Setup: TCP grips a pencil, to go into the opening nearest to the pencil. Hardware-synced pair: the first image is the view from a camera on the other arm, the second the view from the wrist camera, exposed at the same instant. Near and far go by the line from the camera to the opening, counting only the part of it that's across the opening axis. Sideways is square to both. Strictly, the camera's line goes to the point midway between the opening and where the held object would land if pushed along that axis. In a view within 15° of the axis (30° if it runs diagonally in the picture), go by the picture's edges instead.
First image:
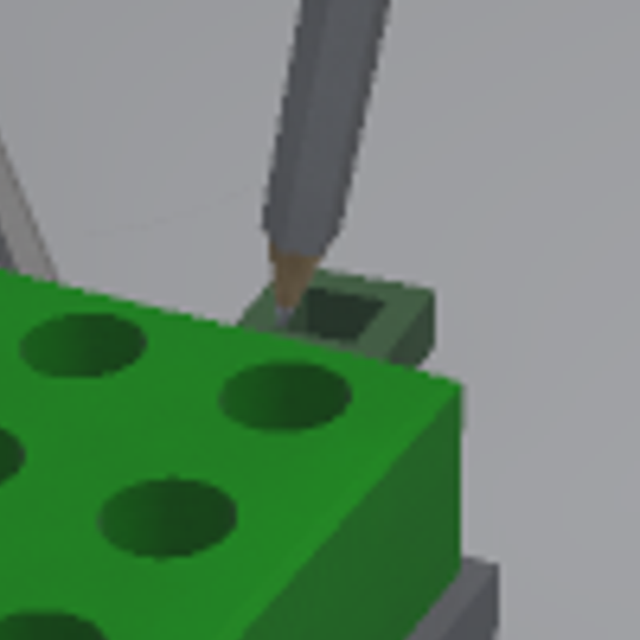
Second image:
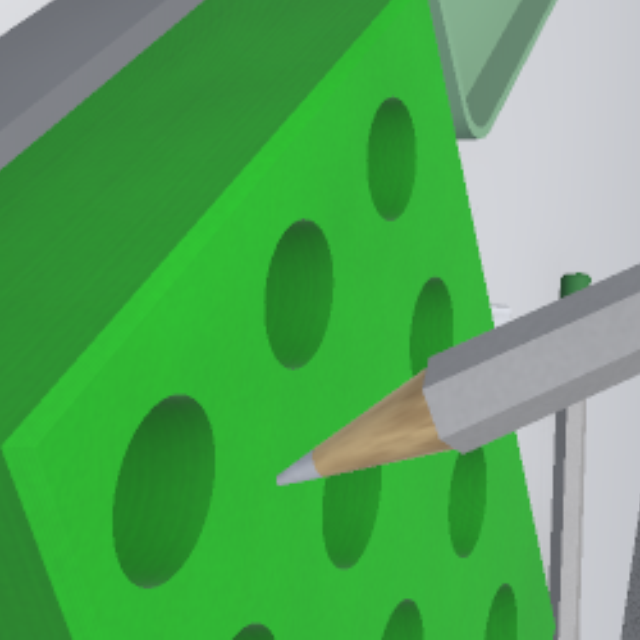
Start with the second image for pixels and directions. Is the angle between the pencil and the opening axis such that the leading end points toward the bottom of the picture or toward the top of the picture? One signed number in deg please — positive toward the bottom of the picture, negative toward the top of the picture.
20.3
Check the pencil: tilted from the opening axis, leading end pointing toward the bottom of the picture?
yes
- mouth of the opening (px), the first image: (284, 396)
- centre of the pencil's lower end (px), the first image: (281, 323)
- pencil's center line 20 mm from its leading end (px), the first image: (306, 199)
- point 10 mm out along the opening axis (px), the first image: (282, 320)
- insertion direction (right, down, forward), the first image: [0.06, 0.78, 0.62]
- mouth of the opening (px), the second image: (167, 488)
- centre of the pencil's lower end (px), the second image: (278, 480)
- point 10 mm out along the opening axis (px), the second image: (279, 482)
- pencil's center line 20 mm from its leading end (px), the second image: (493, 384)
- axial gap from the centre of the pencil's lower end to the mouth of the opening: 9.8 mm
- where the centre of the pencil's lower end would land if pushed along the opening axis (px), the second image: (168, 486)
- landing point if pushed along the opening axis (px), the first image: (284, 397)
